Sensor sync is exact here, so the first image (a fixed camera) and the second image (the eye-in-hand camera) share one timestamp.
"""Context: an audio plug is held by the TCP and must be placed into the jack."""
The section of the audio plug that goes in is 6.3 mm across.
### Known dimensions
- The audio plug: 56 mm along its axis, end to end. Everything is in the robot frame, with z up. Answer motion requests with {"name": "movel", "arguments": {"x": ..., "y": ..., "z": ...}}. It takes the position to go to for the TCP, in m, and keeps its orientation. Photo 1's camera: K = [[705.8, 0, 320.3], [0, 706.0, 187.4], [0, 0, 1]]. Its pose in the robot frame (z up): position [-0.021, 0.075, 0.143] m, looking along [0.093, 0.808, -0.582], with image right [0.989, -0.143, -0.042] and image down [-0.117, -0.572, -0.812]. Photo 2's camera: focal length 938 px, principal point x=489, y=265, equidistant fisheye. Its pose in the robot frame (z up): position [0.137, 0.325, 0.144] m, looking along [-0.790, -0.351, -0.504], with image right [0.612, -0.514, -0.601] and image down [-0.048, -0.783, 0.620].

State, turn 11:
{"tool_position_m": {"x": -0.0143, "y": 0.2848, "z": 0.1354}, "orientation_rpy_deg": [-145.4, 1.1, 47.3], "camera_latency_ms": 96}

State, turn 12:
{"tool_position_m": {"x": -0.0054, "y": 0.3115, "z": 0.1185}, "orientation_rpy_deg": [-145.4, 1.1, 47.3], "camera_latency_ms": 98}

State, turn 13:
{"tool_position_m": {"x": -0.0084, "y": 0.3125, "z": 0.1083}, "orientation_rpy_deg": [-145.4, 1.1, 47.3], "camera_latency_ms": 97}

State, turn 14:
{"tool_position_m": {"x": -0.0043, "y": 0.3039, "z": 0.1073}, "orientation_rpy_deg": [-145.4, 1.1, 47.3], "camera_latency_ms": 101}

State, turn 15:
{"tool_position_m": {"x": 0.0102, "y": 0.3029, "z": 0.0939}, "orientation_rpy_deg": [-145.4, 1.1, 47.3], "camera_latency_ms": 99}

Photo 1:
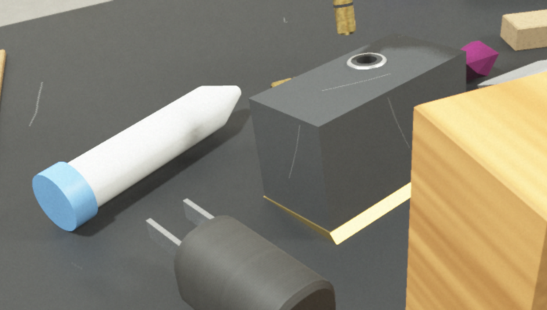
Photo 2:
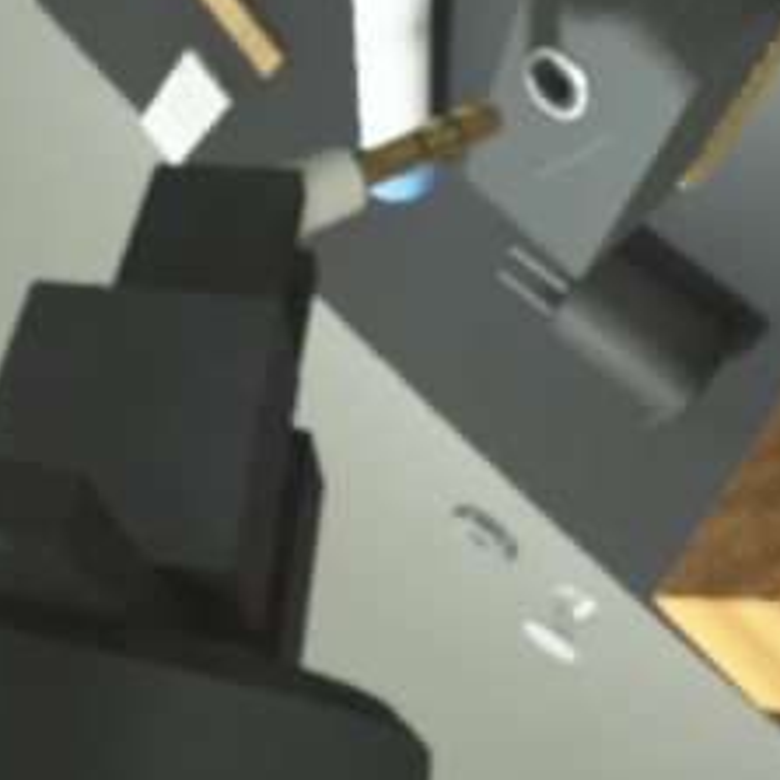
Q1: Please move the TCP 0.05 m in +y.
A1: {"name": "movel", "arguments": {"x": 0.0102, "y": 0.3529, "z": 0.0939}}

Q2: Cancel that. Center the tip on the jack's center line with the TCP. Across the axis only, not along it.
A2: {"name": "movel", "arguments": {"x": 0.0160, "y": 0.3024, "z": 0.0942}}

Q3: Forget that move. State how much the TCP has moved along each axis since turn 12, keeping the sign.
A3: {"x": 0.0156, "y": -0.0086, "z": -0.0246}

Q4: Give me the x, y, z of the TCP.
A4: {"x": 0.0102, "y": 0.3029, "z": 0.0939}
